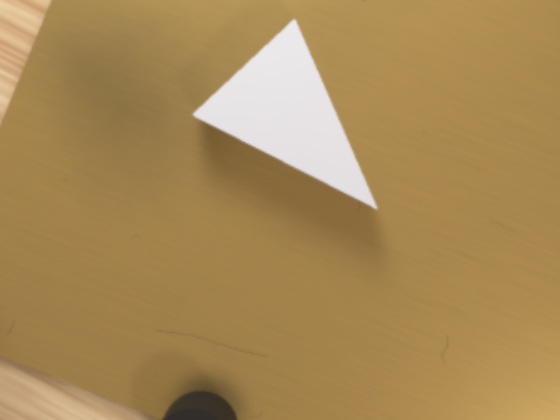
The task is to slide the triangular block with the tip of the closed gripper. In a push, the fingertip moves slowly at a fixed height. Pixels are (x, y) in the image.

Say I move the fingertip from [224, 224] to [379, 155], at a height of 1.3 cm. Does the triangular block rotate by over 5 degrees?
Yes
